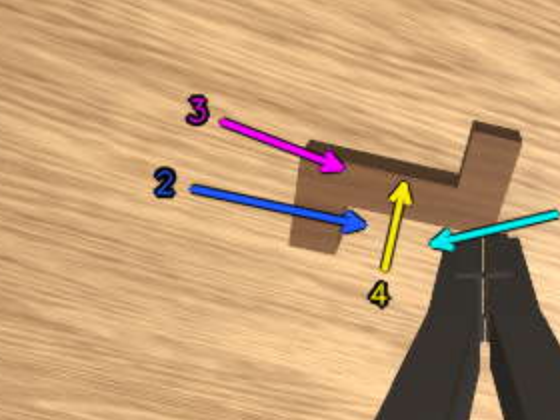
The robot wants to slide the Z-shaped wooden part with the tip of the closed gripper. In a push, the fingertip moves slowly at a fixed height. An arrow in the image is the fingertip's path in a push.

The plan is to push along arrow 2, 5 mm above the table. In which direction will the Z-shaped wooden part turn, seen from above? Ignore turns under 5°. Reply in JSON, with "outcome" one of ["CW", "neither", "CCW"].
{"outcome": "CCW"}
